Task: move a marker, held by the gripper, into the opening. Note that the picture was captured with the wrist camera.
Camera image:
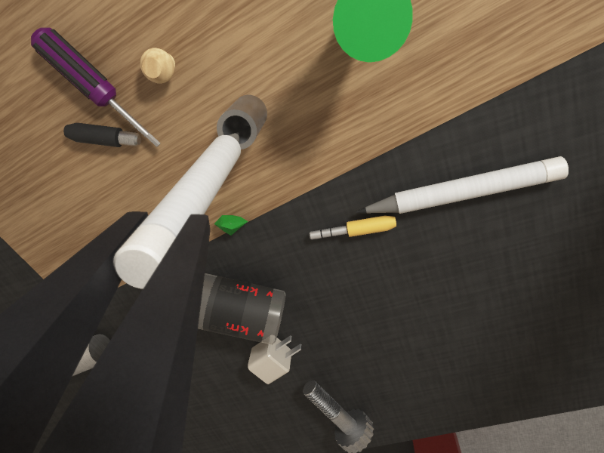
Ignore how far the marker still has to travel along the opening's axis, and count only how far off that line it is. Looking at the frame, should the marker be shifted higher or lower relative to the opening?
Higher
